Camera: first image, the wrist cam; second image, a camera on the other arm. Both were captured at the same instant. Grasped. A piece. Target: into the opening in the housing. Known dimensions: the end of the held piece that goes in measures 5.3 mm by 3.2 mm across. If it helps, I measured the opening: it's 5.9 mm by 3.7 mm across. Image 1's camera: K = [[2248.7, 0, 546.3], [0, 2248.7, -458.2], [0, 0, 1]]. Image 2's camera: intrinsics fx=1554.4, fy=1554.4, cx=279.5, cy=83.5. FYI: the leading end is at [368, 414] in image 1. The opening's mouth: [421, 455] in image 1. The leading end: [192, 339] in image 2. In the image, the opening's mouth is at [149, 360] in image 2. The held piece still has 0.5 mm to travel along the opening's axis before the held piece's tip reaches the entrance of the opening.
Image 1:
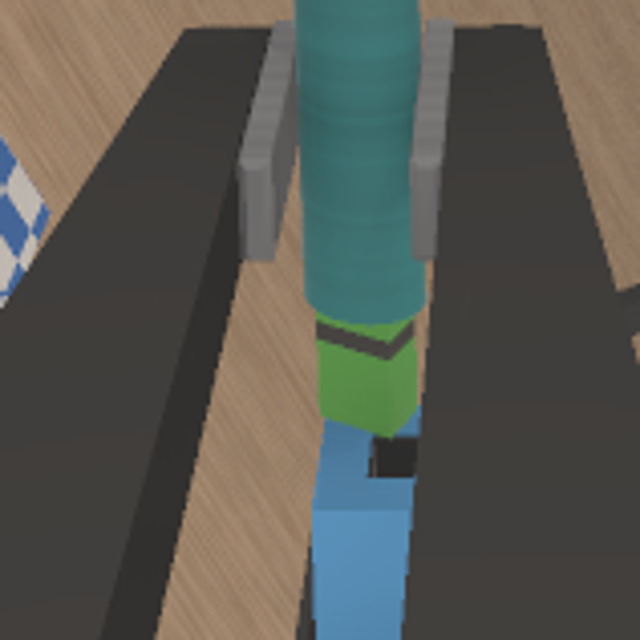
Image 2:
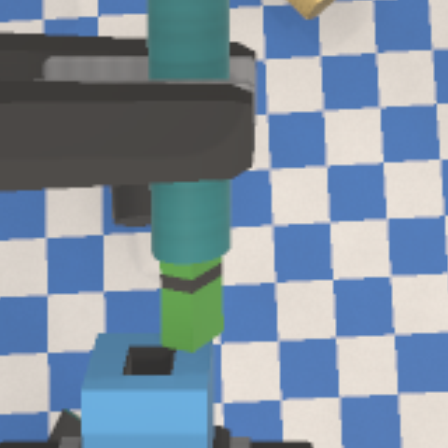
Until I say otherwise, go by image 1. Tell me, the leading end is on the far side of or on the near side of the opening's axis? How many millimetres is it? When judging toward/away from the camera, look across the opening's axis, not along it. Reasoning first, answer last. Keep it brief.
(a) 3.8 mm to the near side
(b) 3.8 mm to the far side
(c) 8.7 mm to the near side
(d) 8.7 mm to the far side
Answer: Image 1: leading end at [368, 414], opening at [421, 455]
Image 2: leading end at [192, 339], opening at [149, 360]
Let g be the gap along the axis, d the offset away from image 1's camera, and s the offset to the right in image 1
s ≈ -3.2 mm
In image 1 it looks 2.5 mm out along the axis: 0.82 g + 0.57 d + 0.01 s = 2.5
In image 2 it looks 3.8 mm across the axis (right is positive): 1.0 d - 0.01 s = 3.8
Solving: g = 0.5 mm, d = 3.8 mm
=> b
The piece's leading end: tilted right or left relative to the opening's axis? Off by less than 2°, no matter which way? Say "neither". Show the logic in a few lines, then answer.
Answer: Leading end at [368, 414]
20 mm back along its center line: [360, 124]
If it were straight, that would be at [360, 124]
The difference has a component of 0.0 px right
At about 16.4 px/mm, that's 0.0 / 16.4 = 0.0 mm
Its back end leans asin(0.0 / 20) = 0° that way
=> neither
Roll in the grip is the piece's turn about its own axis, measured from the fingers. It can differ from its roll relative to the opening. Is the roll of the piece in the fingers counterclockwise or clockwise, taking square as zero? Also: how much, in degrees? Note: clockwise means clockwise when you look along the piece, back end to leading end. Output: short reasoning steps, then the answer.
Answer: Across its leading end, its midline runs from [333, 403] to [404, 426]
Square in the fingers, that would run from [326, 415] to [410, 414]
So it's rolled about 28° clockwise
=> 28° clockwise
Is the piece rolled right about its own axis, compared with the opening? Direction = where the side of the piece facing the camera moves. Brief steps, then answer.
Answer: Across its leading end, its midline runs from [333, 403] to [404, 426]
Matched to the opening, that would run from [326, 415] to [410, 414]
So it's rolled about 28° left
=> no
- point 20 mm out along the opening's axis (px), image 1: [414, 158]
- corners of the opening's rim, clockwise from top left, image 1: [376, 437], [469, 436], [467, 473], [371, 474]
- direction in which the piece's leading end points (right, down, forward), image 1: [0.01, 0.98, 0.22]
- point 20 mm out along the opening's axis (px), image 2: [145, 137]
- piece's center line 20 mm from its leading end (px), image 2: [189, 121]
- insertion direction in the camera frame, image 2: [0.00, 0.97, 0.23]
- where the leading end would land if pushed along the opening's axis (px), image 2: [193, 344]
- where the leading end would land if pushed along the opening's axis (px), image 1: [368, 421]
